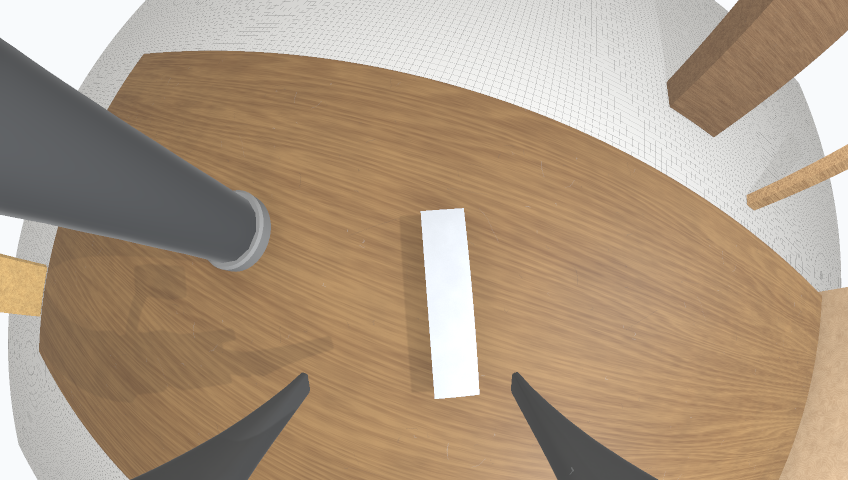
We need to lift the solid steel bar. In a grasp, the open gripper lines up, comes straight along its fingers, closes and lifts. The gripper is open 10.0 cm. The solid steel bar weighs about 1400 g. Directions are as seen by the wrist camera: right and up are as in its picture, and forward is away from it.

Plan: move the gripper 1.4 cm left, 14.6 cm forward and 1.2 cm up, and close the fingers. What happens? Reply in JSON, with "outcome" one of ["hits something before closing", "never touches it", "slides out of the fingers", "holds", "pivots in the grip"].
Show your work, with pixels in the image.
Open fingertips: (348, 302) and (454, 301)
Their height above the table: 0.9 cm
Way in: a finger hits the solid steel bar at (458, 311).
Answer: {"outcome": "hits something before closing"}
